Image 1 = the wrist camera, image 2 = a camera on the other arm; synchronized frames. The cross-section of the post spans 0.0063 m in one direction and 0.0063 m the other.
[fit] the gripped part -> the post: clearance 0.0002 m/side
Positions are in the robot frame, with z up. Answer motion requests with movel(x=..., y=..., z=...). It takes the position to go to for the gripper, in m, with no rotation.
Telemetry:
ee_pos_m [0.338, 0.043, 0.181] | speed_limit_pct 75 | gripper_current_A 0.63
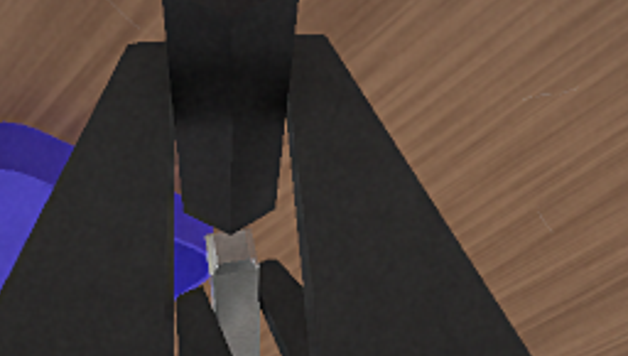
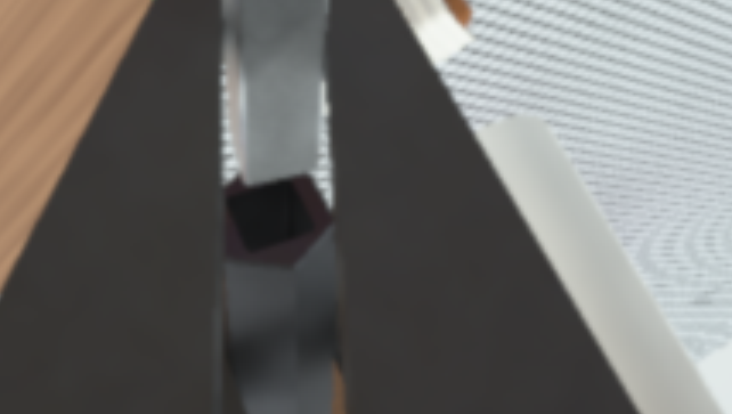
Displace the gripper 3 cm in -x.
movel(x=0.308, y=0.043, z=0.181)
